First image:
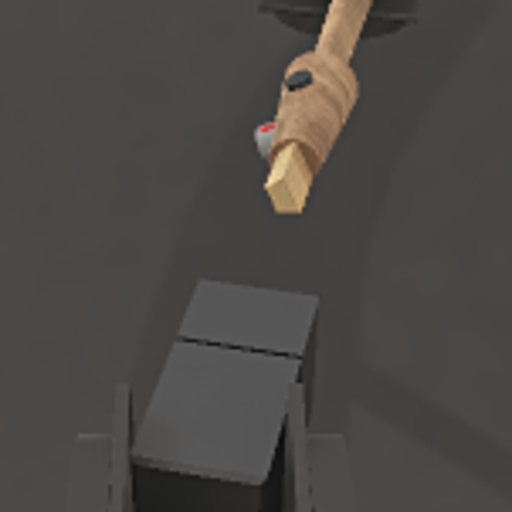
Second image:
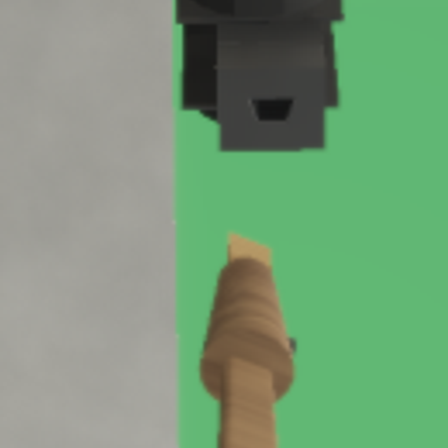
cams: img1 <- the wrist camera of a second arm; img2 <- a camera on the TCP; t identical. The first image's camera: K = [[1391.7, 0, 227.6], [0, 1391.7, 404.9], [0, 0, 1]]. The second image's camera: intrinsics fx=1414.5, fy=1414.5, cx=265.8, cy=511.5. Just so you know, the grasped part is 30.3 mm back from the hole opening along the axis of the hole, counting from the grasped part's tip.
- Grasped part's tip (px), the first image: (281, 197)
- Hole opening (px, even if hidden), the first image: (257, 346)
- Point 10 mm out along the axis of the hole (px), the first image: (278, 282)
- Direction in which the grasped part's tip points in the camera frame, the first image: [-0.22, 0.66, -0.72]
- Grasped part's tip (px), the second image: (245, 249)
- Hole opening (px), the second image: (271, 110)
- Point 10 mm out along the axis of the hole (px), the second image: (273, 143)
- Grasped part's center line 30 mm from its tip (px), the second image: (247, 397)
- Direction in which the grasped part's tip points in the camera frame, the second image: [-0.02, -0.63, 0.78]
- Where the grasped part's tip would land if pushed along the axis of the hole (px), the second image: (242, 137)
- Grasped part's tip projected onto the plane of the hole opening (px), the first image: (220, 370)

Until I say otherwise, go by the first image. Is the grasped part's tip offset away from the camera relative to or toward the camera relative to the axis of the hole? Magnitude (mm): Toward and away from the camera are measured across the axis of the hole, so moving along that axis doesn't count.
Away, 4.5 mm

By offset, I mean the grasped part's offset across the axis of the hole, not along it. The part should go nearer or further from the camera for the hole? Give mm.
Nearer, 4.5 mm.

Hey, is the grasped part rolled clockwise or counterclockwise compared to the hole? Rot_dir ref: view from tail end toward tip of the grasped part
Clockwise
